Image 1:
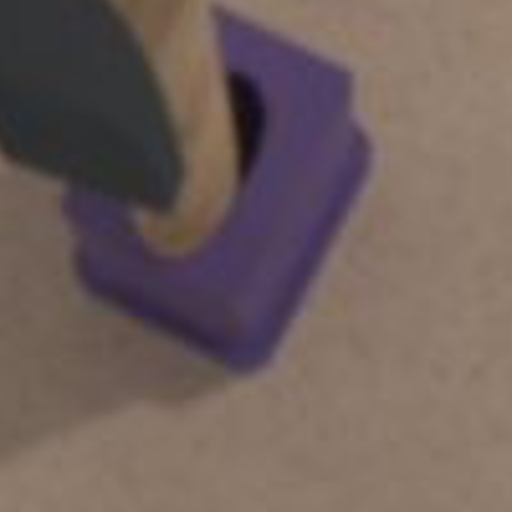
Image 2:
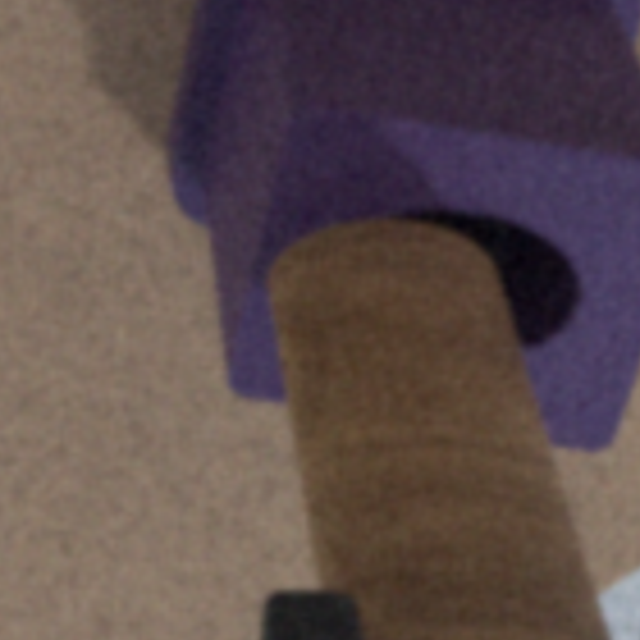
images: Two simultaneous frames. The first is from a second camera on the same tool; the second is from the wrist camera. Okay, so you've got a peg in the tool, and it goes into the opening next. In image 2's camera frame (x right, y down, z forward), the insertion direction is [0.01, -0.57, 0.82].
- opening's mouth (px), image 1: (207, 142)
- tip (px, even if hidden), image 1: (187, 186)
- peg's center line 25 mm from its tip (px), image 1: (166, 117)
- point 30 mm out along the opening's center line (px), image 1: (185, 49)
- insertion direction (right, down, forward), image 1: [0.01, 0.27, 0.96]
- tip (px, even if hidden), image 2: (382, 280)
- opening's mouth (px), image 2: (457, 285)
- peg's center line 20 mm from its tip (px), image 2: (424, 457)
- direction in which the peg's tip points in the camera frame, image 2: [0.01, -0.57, 0.82]
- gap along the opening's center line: 0 mm
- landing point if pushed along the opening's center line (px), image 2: (381, 278)
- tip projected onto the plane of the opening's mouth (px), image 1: (187, 187)

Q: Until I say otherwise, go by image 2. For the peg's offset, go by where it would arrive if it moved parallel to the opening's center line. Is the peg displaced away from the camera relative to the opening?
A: No

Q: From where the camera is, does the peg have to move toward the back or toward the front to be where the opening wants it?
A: back

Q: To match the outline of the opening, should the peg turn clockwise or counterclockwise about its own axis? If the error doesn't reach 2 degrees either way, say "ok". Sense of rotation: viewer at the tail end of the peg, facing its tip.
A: clockwise
